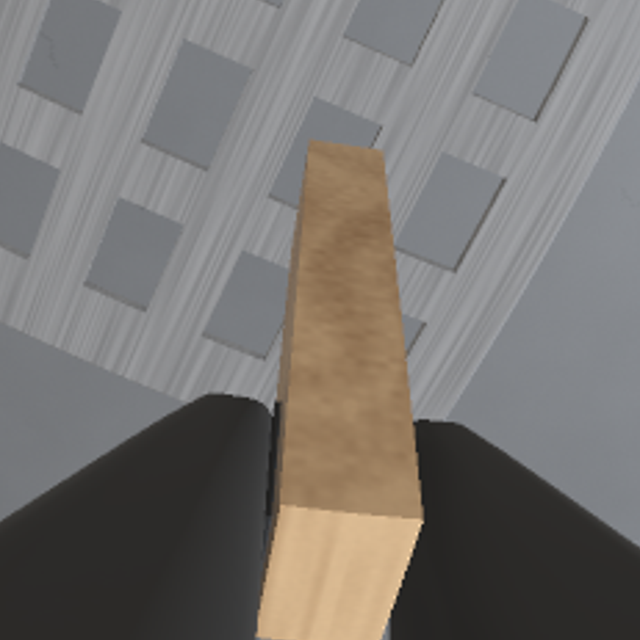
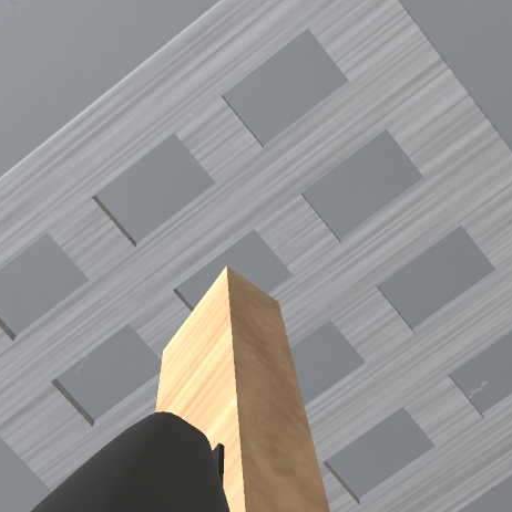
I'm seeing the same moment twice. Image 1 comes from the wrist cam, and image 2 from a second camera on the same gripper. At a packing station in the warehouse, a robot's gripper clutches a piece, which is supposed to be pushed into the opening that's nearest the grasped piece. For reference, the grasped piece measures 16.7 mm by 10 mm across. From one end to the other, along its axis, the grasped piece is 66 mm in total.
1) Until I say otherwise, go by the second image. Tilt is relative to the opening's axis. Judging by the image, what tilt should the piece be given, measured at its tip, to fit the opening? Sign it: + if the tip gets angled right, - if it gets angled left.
2.4°
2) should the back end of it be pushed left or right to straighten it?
left
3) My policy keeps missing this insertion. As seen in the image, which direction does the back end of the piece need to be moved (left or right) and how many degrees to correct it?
Left, 2.4 degrees
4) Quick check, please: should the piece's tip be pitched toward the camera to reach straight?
Yes
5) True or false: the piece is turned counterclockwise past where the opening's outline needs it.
True
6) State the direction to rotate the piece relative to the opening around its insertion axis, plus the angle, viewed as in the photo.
clockwise, 15.2°
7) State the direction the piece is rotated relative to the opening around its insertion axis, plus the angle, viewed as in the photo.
counterclockwise, 15.2°
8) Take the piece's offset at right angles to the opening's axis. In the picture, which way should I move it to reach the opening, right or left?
right
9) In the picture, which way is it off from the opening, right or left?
left
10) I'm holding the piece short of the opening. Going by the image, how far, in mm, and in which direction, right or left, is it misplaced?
1.8 mm, left
